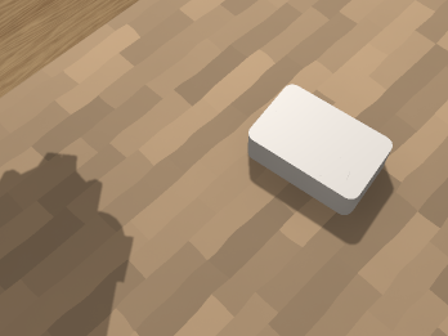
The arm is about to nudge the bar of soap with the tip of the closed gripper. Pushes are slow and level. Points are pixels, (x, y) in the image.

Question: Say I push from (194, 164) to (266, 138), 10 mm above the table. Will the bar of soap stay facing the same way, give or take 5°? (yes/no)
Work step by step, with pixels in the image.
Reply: In the image, it goes mostly right.
The center of mass is at (317, 148).
The push's line passes above the center of mass.
Pushing right, above the center of mass, turns it clockwise.
Answer: no
